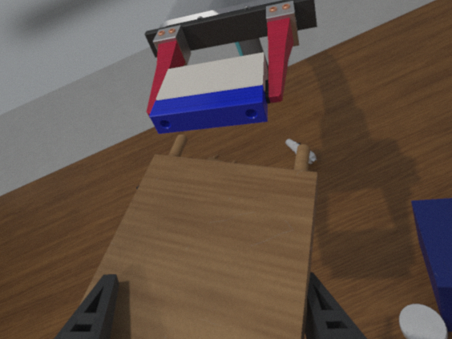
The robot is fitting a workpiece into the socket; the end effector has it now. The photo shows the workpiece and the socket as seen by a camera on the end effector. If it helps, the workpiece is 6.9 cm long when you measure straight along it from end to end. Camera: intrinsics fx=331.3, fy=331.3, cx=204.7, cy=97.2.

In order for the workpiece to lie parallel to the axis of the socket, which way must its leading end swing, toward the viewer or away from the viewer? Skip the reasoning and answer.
away

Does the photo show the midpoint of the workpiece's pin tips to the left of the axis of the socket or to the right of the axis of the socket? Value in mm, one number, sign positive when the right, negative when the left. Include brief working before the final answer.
Leading end at (239, 141), socket at (206, 119)
Gap along the axis ≈ 35.1 mm
Pushed straight in, it lands at (244, 81)
Its miss has a component of 31.8 px to the right
Scale that way ≈ 2.18 px/mm
Offset = 31.8 / 2.18 = 14.6 mm
Answer: 14.6

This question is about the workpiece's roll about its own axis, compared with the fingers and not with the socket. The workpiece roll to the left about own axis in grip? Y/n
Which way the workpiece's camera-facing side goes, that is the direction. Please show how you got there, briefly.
Across its leading end, its midline runs from (178, 136) to (310, 147)
Square in the fingers, that would run from (175, 125) to (308, 158)
So it's rolled about 15° to the left
Answer: yes

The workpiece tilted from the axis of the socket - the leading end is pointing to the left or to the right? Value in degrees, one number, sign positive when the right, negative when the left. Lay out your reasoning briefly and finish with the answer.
Leading end at (239, 141)
50 mm back along its center line: (192, 295)
If it were straight, that would be at (223, 296)
The difference has a component of 30.5 px to the left
At about 4.1 px/mm, that's 30.5 / 4.1 = 7.4 mm
Its rear end leans asin(7.4 / 50) = 9° that way, so its leading end points to the right
Answer: 9

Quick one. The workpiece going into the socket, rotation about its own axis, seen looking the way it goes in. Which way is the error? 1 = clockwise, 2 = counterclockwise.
1

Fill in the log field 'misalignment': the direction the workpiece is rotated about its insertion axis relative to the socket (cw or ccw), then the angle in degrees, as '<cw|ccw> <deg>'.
cw 3

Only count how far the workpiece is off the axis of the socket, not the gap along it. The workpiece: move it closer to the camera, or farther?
Farther

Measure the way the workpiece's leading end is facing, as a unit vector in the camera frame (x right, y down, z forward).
[0.30, -0.69, 0.65]

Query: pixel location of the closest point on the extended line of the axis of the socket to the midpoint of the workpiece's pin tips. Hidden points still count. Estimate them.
(193, 178)

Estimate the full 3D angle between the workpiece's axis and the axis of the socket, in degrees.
11
